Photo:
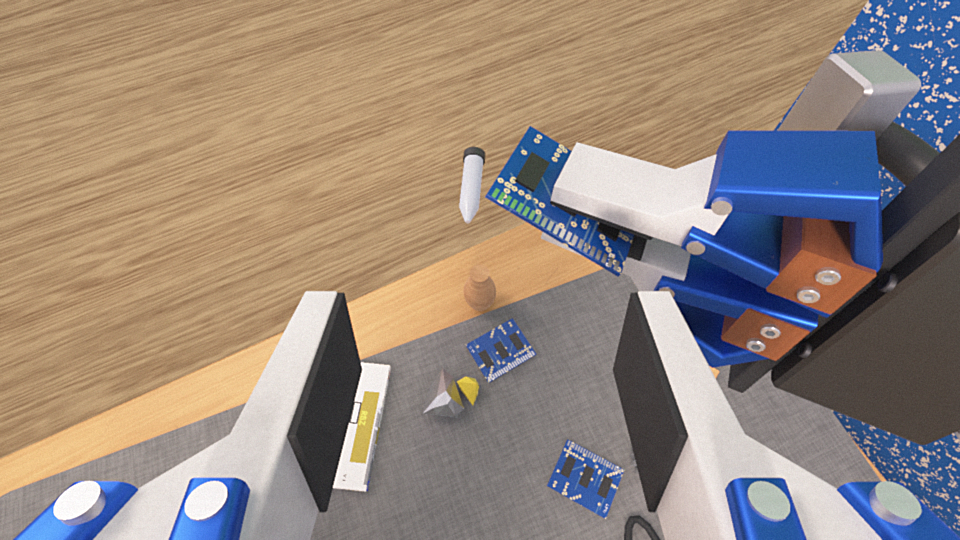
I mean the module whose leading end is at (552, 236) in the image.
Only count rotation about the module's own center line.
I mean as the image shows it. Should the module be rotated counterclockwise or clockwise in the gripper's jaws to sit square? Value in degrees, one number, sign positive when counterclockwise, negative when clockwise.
15
